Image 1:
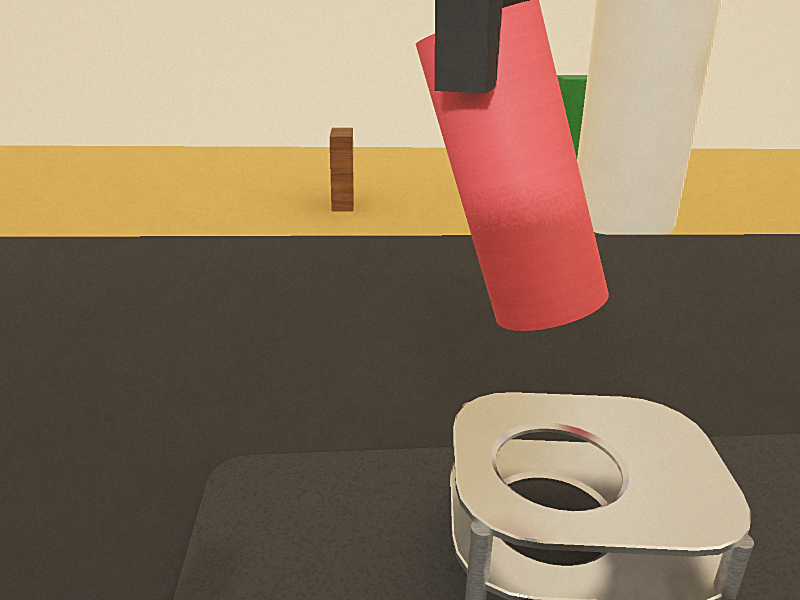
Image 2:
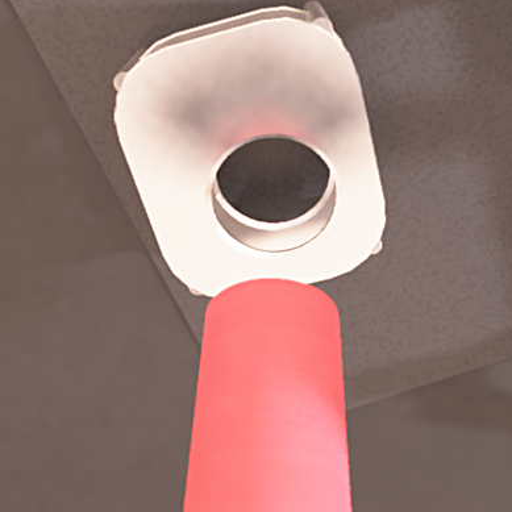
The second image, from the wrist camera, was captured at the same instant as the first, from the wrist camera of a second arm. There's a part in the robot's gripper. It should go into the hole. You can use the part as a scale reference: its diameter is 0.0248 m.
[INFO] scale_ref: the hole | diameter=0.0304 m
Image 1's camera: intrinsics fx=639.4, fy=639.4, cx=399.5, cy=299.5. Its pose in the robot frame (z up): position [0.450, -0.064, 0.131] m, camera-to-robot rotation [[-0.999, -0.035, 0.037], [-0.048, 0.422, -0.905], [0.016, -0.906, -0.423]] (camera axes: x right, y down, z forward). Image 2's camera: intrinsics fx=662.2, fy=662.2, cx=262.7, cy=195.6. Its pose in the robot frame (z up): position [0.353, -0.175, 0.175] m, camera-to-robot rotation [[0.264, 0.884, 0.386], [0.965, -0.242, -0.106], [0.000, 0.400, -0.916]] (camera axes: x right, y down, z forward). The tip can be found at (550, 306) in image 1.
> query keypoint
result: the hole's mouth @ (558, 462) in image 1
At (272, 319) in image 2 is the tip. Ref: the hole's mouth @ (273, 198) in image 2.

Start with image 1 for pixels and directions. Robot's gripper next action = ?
Swing the part's tail end 20.2° right and 2.4° to the near side, pivoting on its tip. Move the part 7 mm right. Then push it straight in.

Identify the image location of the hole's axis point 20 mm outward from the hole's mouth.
(569, 393)

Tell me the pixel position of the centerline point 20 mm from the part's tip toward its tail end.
(528, 220)

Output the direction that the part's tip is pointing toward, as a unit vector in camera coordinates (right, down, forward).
[0.31, 0.91, 0.28]

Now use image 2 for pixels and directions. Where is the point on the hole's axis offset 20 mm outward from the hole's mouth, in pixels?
(275, 237)

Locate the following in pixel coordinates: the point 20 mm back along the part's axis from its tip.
(269, 419)

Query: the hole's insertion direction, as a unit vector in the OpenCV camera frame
[0.00, -0.40, 0.92]

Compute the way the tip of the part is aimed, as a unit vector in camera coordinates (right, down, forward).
[0.03, -0.69, 0.72]

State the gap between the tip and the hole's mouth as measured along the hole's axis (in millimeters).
41 mm

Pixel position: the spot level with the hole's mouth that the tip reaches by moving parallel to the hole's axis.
(270, 223)

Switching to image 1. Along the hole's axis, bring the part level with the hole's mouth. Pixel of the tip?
(531, 454)
